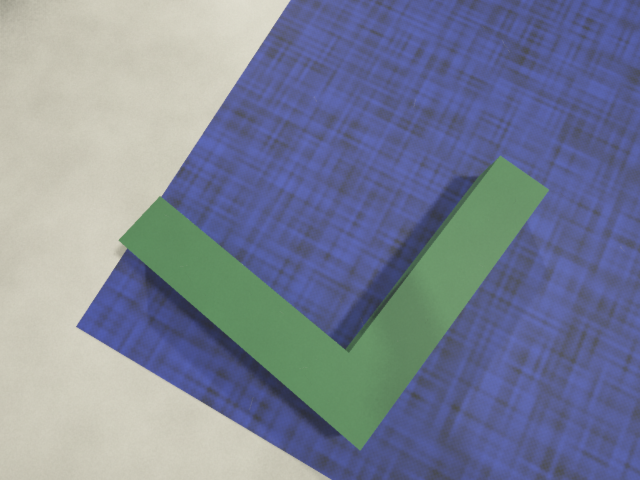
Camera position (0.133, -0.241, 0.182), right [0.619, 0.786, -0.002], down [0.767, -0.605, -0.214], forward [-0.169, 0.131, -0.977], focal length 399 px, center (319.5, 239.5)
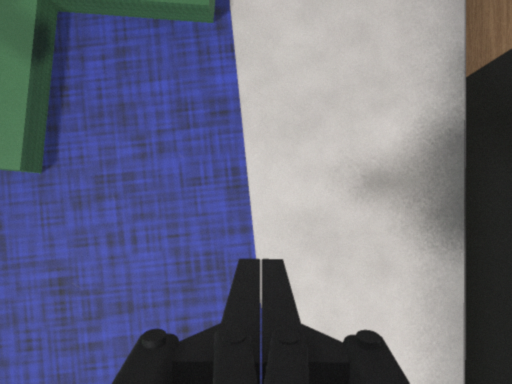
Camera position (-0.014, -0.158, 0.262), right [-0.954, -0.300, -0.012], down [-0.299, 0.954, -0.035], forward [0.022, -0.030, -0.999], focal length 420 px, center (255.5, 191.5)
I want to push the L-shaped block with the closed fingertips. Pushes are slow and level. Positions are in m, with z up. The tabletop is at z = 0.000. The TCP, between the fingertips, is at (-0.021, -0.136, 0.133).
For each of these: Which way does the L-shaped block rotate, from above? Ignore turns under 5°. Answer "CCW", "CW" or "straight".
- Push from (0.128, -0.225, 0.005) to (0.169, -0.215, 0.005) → straight
